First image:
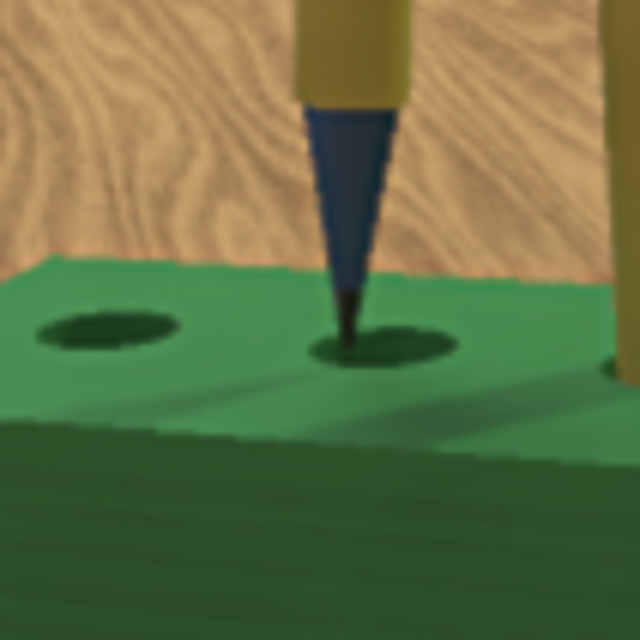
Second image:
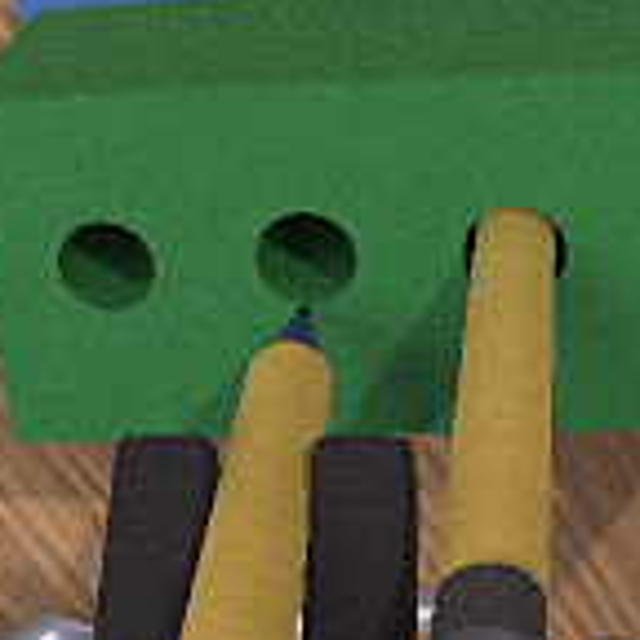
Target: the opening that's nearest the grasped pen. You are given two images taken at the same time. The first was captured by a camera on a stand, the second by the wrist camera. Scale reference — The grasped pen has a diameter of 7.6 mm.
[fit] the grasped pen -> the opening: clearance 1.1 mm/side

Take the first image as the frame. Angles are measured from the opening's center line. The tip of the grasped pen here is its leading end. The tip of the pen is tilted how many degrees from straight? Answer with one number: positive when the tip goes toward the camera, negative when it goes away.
+2°
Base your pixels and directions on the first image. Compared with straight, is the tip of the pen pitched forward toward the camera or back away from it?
The tip is pitched forward toward the camera.
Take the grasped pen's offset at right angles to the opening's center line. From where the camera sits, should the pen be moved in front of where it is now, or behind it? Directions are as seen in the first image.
behind
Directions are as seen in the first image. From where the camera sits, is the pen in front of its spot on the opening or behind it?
in front
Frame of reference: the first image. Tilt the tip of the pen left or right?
Right
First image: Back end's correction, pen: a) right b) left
b
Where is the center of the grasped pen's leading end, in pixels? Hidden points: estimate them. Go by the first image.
(347, 348)
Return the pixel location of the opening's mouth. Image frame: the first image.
(383, 347)
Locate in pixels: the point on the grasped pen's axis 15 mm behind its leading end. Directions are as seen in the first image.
(351, 116)
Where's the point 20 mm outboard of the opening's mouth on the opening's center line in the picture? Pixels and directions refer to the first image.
(363, 43)
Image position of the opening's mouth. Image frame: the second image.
(306, 259)
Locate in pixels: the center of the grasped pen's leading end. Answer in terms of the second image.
(305, 307)
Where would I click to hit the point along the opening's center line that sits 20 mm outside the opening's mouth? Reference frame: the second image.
(273, 360)
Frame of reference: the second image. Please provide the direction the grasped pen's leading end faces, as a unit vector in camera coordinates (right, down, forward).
[-0.04, -0.46, 0.89]
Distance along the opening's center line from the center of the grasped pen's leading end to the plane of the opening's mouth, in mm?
1.2 mm
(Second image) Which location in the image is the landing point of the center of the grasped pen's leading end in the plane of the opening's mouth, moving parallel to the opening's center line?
(306, 302)
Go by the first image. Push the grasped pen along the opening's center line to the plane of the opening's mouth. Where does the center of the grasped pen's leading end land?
(348, 366)
